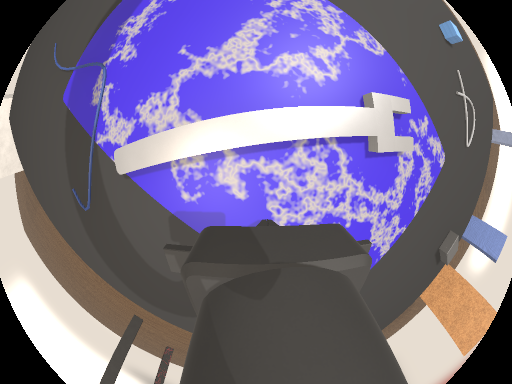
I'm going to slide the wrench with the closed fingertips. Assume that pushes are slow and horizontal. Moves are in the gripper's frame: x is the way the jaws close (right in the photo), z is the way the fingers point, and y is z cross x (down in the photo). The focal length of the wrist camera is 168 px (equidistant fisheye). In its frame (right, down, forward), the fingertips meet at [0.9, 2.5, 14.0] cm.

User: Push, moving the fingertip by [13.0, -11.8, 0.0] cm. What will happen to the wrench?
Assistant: It slides, and turns counterclockwise by about 15° (seen from above).

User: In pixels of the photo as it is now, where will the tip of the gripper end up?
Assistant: [396, 102]
